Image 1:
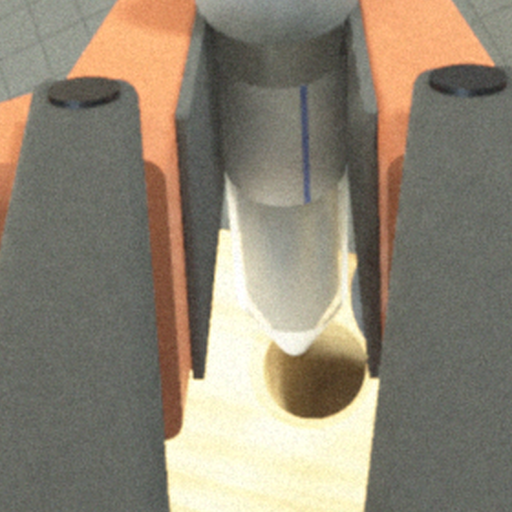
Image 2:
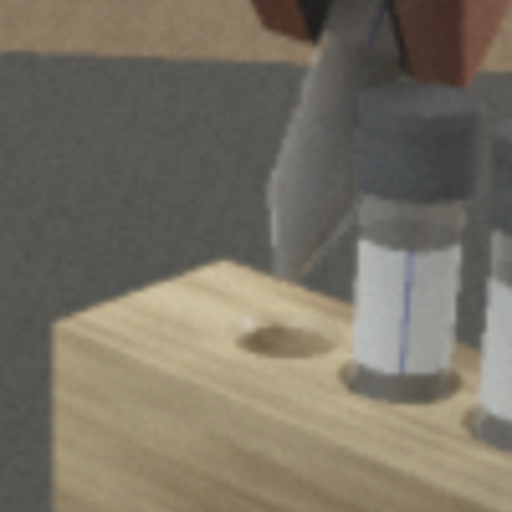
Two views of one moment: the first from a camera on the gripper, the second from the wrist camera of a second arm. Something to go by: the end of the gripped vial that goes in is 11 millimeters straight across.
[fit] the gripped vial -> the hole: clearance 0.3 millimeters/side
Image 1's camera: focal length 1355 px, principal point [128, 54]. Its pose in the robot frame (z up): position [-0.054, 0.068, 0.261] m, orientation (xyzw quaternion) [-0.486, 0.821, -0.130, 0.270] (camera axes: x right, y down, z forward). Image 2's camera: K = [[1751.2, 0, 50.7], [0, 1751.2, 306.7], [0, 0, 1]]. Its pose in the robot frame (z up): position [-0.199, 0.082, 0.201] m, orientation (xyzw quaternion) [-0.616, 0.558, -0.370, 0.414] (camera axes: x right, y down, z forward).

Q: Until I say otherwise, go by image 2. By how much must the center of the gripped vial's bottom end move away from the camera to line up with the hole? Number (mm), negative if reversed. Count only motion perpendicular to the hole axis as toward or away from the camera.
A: -0.1
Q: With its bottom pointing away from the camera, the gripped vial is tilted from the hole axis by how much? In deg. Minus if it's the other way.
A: -11
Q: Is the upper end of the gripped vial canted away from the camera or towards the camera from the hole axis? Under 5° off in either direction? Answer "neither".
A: Away
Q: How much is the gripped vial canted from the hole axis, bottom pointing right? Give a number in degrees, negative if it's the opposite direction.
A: -16
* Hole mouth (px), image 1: [311, 363]
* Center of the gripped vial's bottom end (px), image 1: [294, 343]
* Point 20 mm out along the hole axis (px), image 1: [269, 304]
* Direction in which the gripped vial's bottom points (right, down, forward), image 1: [0.11, 0.72, 0.69]
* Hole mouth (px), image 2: [284, 334]
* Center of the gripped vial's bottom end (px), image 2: [285, 278]
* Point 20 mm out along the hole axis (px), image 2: [292, 178]
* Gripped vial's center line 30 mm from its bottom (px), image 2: [370, 38]
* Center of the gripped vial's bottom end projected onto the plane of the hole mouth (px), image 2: [282, 334]
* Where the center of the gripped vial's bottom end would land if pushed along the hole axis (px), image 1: [309, 363]
